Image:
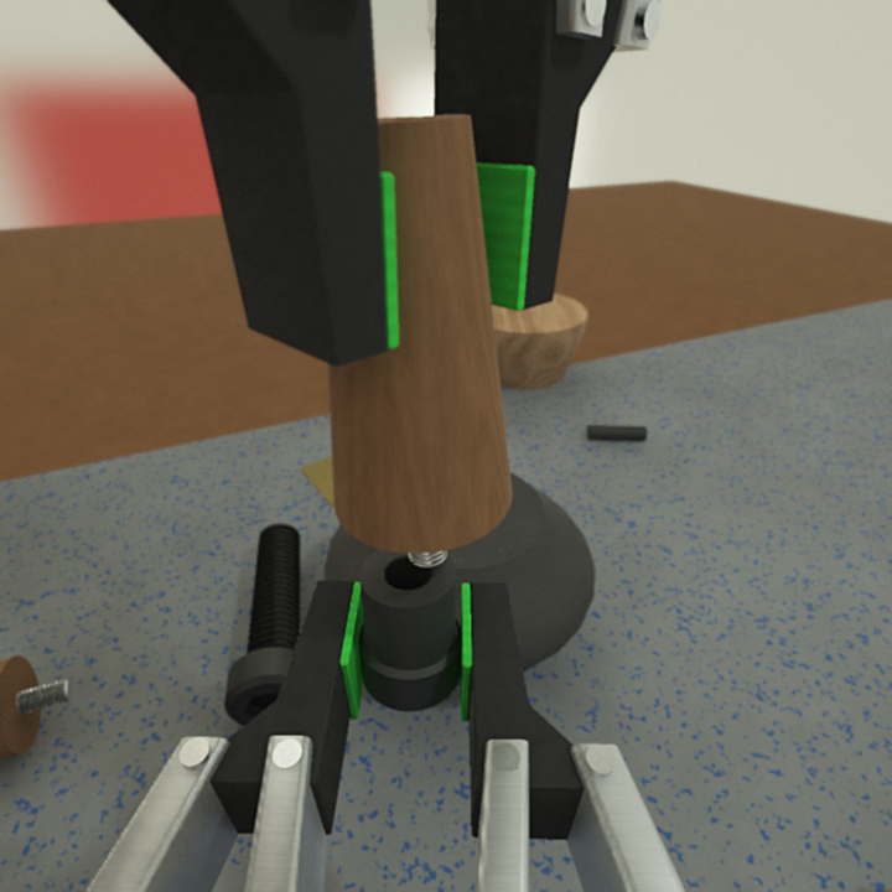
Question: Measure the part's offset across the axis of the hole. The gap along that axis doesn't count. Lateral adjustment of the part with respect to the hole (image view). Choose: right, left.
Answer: Left

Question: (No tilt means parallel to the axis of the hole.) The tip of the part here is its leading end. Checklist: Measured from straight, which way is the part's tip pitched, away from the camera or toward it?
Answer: The tip is pitched 2° away from the camera.

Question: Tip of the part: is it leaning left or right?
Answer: Right.

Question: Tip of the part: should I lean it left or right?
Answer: Left.

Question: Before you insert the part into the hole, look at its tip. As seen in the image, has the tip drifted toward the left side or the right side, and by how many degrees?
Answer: The right side, 3 degrees

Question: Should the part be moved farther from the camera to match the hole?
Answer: No

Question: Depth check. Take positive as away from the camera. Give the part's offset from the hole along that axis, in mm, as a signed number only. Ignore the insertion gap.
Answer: +3.6

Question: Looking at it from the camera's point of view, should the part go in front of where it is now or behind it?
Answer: front
